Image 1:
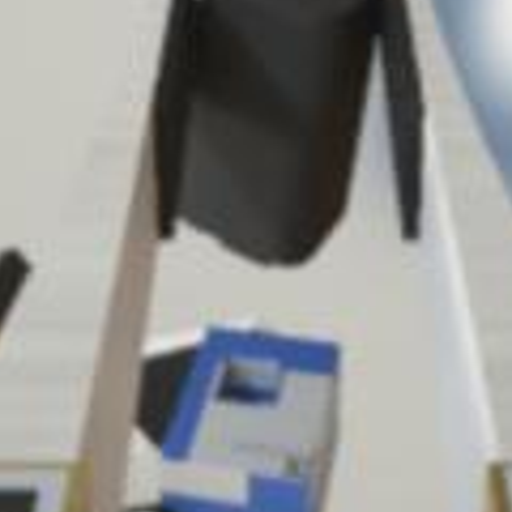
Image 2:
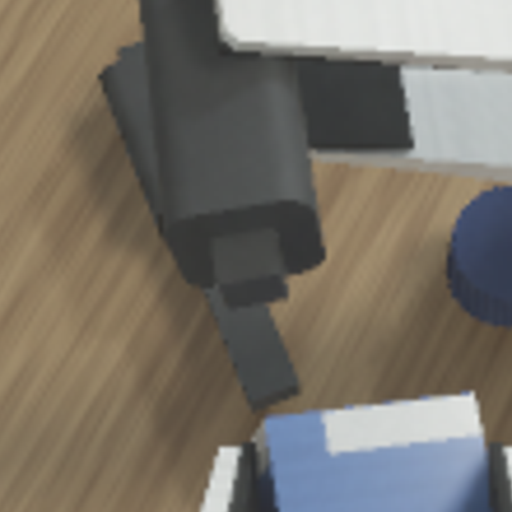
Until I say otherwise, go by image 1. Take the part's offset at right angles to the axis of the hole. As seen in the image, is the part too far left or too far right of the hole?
Too far right
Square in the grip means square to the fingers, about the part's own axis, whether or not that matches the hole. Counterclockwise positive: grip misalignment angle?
-27°
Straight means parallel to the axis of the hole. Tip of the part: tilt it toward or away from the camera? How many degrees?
Toward, 4°
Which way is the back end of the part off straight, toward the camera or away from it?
Toward the camera, by 4°.
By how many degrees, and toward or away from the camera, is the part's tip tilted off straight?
4 degrees, away from the camera.
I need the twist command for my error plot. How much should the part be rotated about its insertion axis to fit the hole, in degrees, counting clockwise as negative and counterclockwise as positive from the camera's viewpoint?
16°
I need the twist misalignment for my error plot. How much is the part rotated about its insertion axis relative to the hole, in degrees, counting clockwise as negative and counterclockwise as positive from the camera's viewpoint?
-16°
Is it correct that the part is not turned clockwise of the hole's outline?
No
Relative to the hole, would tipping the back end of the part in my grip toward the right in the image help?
No
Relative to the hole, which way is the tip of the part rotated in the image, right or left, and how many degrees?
Left, 7 degrees
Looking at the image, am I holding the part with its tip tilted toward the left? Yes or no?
Yes
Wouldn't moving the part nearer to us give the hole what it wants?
Yes
